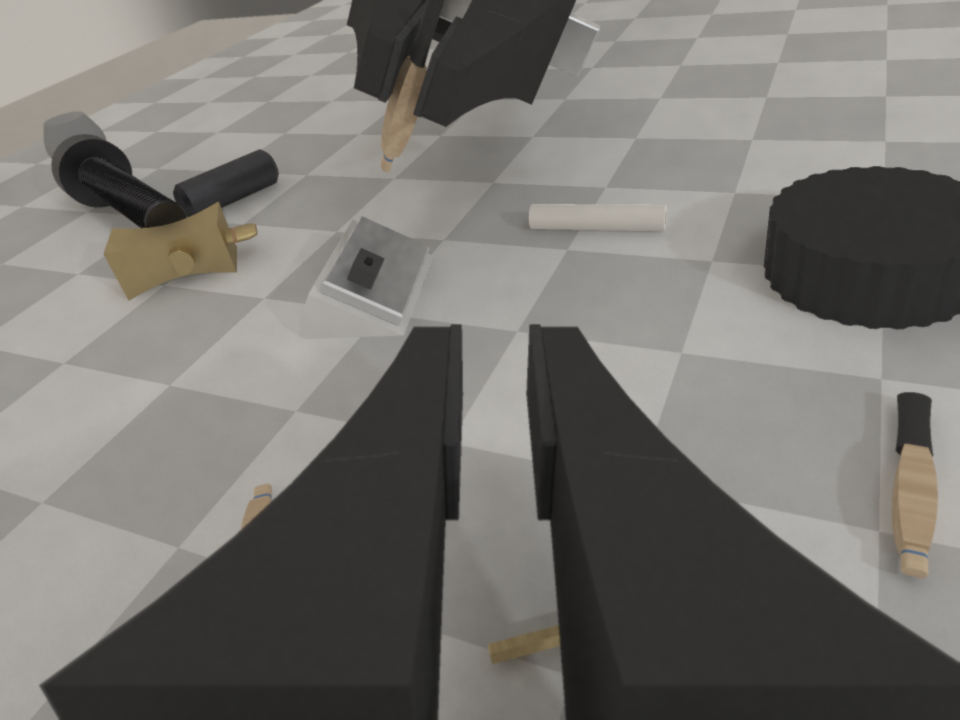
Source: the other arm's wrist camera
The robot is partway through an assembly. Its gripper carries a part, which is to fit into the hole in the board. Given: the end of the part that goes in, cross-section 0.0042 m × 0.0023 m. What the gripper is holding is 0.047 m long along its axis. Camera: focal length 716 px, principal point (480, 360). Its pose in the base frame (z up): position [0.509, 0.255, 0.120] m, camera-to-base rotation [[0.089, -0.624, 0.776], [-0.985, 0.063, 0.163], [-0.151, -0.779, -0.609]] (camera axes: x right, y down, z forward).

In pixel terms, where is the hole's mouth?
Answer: (368, 261)

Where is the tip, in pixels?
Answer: (385, 167)

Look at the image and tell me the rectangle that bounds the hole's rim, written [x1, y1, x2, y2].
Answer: [363, 256, 373, 265]

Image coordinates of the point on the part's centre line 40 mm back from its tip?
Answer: (429, 20)

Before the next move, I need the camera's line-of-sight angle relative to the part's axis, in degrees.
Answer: 62°

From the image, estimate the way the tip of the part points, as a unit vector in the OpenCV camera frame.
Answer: [-0.34, 0.69, 0.63]

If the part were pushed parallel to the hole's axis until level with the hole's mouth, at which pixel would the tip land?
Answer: (354, 251)

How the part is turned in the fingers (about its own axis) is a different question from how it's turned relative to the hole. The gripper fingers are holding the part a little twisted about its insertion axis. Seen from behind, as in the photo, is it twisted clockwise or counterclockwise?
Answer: Counterclockwise

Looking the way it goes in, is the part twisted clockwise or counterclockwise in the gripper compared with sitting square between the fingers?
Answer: It's twisted counterclockwise in the gripper.

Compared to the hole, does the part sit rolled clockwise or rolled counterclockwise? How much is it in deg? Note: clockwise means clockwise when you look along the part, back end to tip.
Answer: Unclear from this view: probably between 20° counterclockwise and 49° counterclockwise. I'd look again from closer, or from another side.

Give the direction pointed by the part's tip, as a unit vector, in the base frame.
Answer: [0.03, 0.49, -0.87]

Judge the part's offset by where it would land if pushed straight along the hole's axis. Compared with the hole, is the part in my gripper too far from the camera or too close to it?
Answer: It's too far from the camera.

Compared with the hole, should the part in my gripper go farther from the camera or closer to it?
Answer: It should go closer to the camera.

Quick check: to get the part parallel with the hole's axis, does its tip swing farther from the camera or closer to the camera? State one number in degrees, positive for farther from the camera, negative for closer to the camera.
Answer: 0

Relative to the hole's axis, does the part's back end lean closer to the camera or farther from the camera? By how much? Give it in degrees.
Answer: 0°

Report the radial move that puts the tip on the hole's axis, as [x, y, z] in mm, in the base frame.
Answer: [-1.8, -4.2, -2.7]

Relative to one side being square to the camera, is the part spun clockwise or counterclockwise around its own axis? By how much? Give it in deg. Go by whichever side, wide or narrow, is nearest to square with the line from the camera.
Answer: Unclear from this view: somewhere between 3° clockwise and 26° counterclockwise. I'd look again from closer, or from another side.
